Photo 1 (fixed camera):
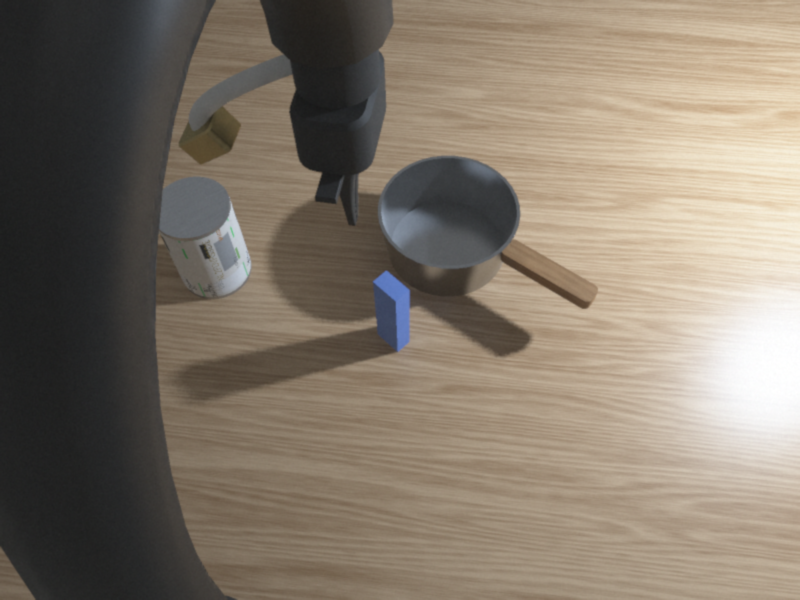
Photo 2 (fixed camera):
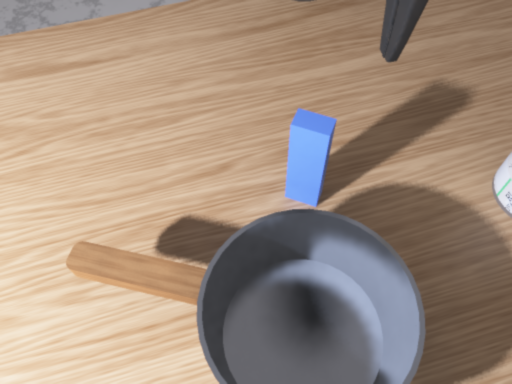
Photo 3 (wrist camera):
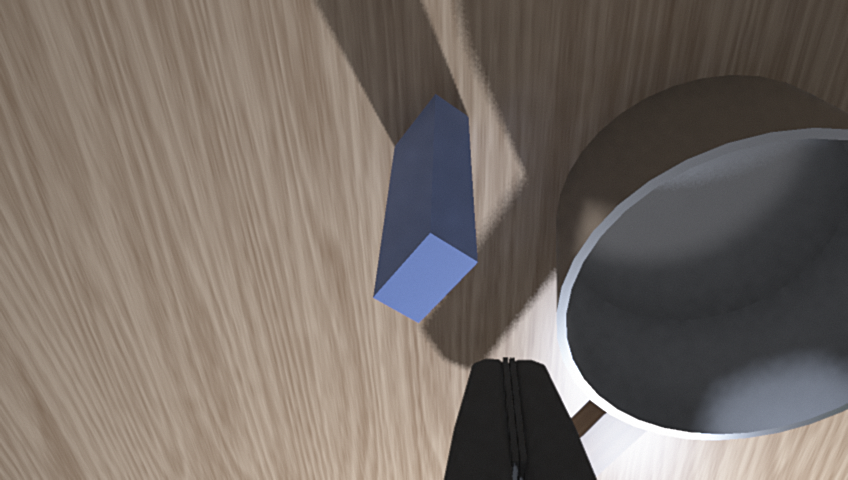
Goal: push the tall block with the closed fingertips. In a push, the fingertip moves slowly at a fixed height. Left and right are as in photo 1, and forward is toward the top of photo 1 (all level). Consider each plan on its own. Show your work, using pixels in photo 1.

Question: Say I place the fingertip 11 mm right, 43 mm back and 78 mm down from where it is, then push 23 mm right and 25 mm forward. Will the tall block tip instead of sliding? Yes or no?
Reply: Center of mass: (392, 313)
Path: (370, 311) to (396, 287)
The push is 90 mm up, and the edge of the base is 9 mm past the center of mass.
Tipping takes table friction over about 0.1, and most tables have more.
Answer: Yes

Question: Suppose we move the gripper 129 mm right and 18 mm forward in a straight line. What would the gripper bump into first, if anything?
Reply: Path of the gripper's tip: (353, 220) to (506, 202)
Height above the table: 167 mm to 167 mm
Nothing is in the way.
Answer: Nothing
